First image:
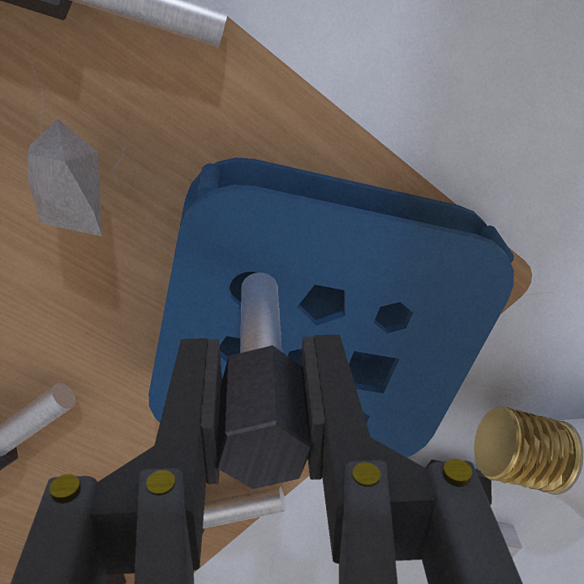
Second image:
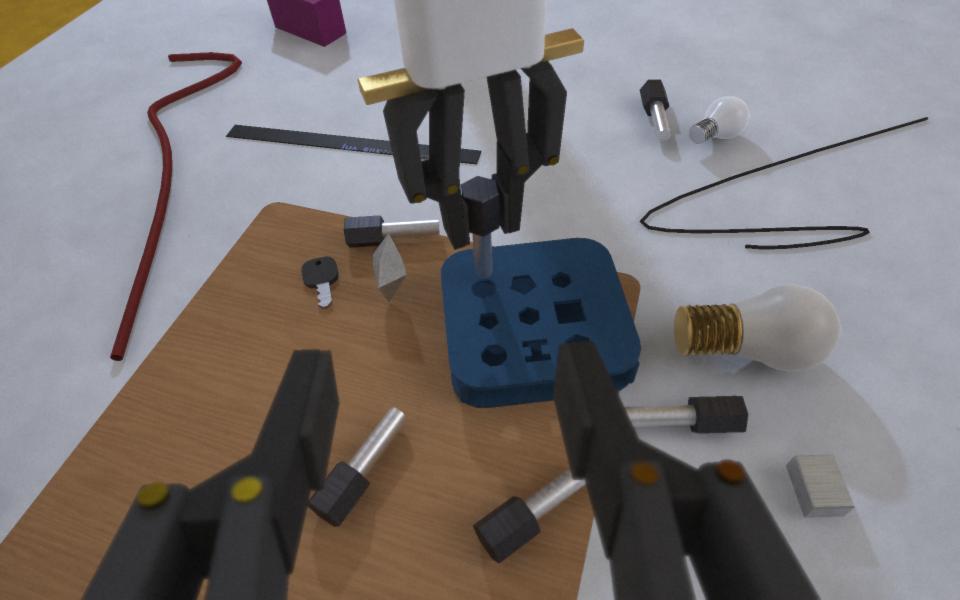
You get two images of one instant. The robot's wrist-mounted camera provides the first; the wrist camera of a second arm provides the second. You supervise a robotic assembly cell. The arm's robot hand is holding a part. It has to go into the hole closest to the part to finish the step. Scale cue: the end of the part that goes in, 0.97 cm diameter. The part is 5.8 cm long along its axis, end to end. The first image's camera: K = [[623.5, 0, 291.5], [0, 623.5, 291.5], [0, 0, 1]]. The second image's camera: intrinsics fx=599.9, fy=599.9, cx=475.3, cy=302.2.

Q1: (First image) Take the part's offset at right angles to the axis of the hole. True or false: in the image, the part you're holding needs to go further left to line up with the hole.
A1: True
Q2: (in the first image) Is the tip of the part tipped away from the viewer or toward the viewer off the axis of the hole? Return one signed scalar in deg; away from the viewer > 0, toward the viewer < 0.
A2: 0.0
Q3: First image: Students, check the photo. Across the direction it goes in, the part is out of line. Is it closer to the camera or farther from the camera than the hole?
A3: Closer
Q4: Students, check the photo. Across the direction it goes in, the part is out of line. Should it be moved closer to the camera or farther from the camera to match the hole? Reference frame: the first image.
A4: Farther
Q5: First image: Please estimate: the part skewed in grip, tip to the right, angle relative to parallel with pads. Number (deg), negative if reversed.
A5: 0.0
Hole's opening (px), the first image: (251, 291)
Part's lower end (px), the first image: (259, 288)
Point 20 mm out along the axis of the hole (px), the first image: (251, 335)
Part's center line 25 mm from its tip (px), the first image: (261, 347)
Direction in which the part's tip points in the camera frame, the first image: [-0.06, -0.56, 0.82]
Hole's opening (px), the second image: (483, 288)
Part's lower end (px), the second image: (483, 270)
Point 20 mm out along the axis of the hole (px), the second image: (482, 263)
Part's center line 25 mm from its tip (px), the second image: (482, 238)
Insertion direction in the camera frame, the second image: [0.04, 0.62, 0.78]
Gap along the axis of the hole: 7.2 mm
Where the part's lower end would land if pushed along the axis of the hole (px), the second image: (484, 279)
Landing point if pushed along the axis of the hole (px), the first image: (259, 273)
